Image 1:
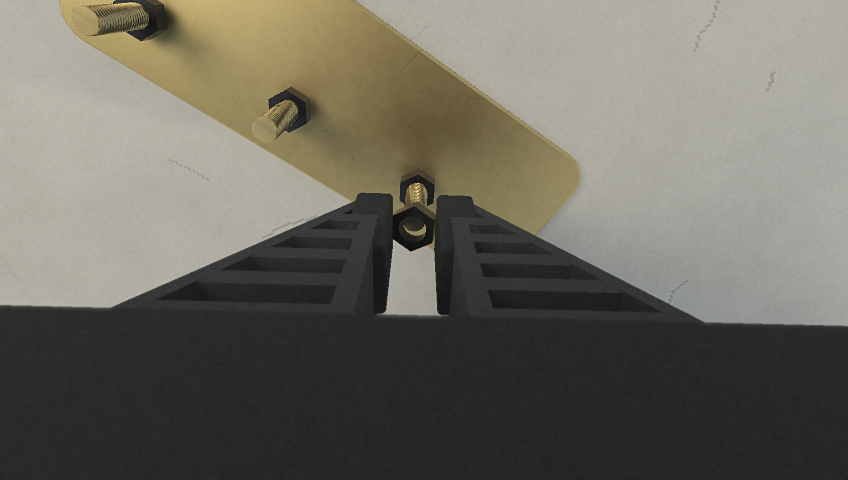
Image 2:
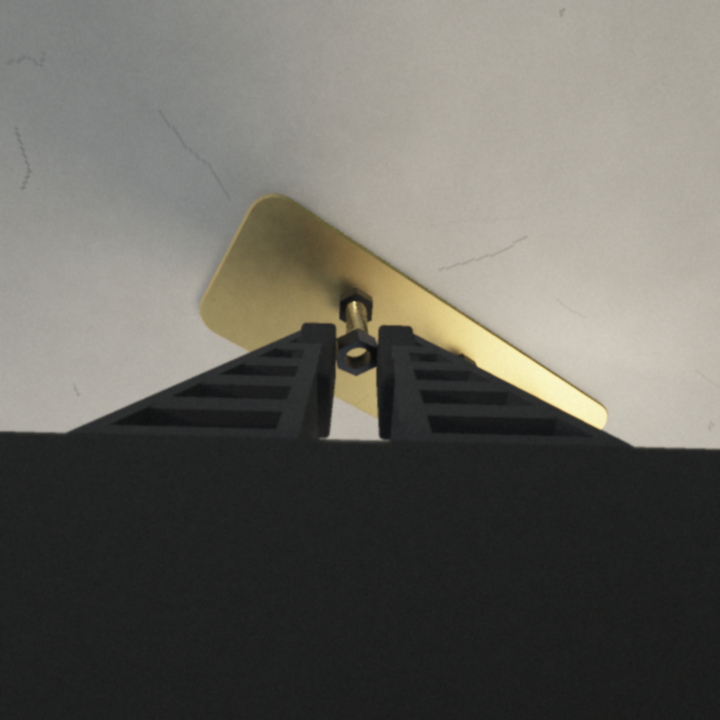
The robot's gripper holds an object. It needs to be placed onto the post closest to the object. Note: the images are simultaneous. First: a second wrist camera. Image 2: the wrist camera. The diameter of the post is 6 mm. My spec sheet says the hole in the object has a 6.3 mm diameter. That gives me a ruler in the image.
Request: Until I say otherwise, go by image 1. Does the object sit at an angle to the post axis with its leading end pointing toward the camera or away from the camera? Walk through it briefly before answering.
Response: Leading end at (416, 223)
10 mm back along its center line: (408, 235)
If it were straight, that would be at (414, 243)
The difference has a component of 6.1 px toward the camera
At about 3.98 px/mm, that's 6.1 / 3.98 = 1.5 mm
Its rear end leans asin(1.5 / 10) = 9° that way, so its leading end points away from the camera
Answer: away

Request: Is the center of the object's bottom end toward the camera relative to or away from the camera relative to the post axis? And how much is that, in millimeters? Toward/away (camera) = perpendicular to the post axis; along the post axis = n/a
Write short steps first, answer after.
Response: Image 1: leading end at (416, 223), post at (413, 221)
Image 2: leading end at (355, 346), post at (357, 338)
Let g be the gap along the axis, d the offset away from image 1's camera, and s the offset to the right in image 1
s ≈ 0.6 mm
In image 1 it looks 0.3 mm out along the axis: 0.44 g + 0.9 d = 0.3
In image 2 it looks 1.9 mm out along the axis: 0.43 g - 0.89 d - 0.13 s = 1.9
Solving: g = 2.6 mm, d = -1.0 mm
Answer: toward, 1.0 mm
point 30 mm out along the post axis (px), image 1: (406, 290)
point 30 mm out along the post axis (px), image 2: (360, 405)
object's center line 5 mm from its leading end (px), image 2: (357, 358)
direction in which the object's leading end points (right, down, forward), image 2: [-0.15, -0.62, 0.77]
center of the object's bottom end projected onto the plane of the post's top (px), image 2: (354, 341)
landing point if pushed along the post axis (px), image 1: (416, 218)

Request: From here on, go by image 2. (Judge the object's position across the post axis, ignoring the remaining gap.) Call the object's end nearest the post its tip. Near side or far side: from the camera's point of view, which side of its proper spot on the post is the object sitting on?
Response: Far side

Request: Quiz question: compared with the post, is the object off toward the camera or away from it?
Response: Away from it

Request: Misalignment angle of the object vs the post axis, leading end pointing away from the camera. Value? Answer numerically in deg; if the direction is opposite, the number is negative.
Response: -10

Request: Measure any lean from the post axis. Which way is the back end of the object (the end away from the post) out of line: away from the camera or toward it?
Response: Away from the camera
